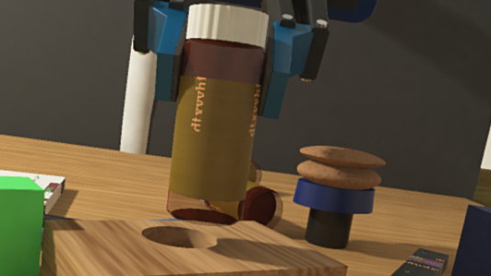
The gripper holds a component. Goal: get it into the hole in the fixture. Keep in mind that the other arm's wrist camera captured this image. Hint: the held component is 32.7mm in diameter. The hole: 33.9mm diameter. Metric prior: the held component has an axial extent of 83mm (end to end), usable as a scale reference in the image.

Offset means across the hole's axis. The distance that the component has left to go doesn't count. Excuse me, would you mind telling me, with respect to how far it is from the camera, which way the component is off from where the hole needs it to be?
Too near the camera

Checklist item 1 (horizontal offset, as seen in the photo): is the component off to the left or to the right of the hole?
Right
